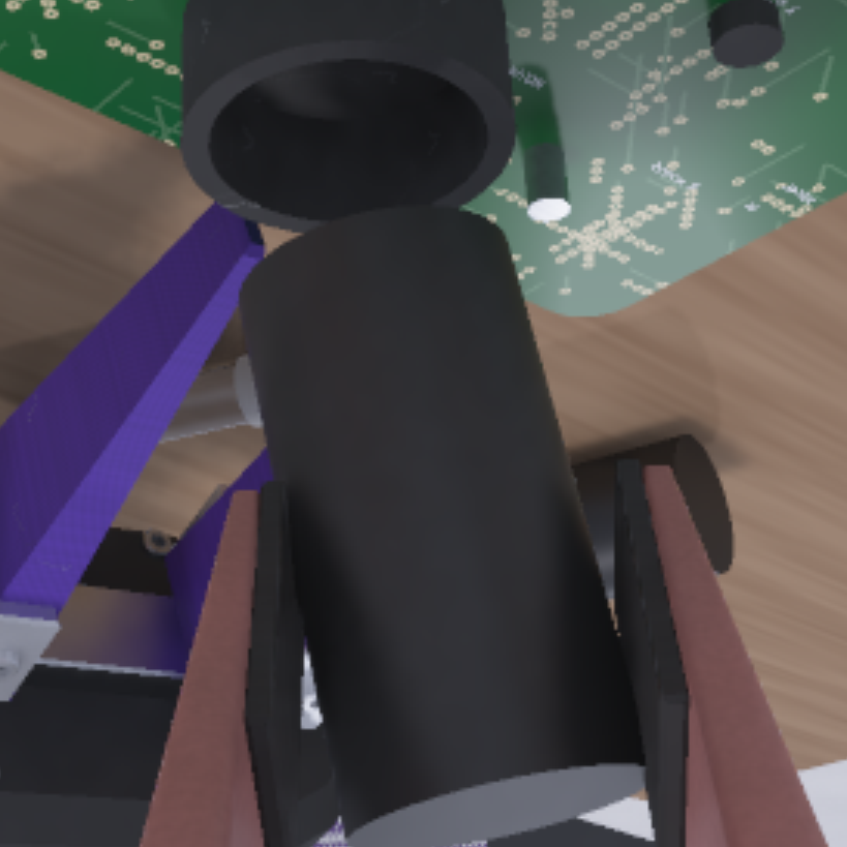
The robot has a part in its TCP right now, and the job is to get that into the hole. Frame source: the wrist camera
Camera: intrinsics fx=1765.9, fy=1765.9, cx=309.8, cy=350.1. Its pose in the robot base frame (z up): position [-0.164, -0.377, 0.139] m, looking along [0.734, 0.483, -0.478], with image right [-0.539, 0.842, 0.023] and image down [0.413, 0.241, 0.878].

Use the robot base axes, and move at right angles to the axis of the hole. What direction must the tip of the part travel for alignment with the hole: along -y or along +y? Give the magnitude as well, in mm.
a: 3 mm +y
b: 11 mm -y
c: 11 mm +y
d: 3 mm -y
d
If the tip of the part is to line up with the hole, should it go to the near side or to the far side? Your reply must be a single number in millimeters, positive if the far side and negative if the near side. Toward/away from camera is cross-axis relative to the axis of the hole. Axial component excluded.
-3
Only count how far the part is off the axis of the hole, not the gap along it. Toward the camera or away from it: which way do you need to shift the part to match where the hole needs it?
Toward
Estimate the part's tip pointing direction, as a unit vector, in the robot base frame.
[0.05, -0.17, -0.98]
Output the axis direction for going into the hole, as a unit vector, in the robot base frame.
[0.00, 0.00, -1.00]
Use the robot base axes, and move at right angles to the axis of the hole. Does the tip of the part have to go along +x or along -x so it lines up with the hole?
-x
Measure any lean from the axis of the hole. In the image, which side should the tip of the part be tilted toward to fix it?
Right
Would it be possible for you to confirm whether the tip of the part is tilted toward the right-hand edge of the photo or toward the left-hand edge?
It is tilted toward the left-hand edge.
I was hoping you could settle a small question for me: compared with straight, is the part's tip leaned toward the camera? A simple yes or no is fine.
Yes
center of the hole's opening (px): (348, 146)
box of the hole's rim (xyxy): [208, 59, 486, 221]
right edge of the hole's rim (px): (487, 139)
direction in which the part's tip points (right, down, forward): [-0.19, -0.88, 0.42]
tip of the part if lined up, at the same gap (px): (352, 261)
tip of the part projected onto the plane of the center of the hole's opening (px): (368, 165)
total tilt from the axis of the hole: 10.2°
